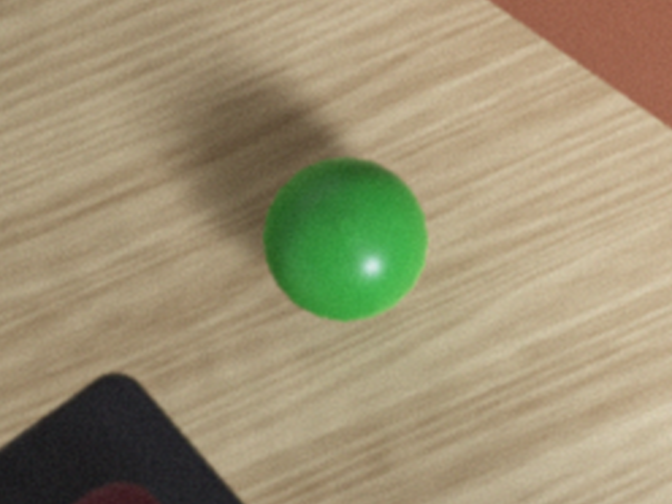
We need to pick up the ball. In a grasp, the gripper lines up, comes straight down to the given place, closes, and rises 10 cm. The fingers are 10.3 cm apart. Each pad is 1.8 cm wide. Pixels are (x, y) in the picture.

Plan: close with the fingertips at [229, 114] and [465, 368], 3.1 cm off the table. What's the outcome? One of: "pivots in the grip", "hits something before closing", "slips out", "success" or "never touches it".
success
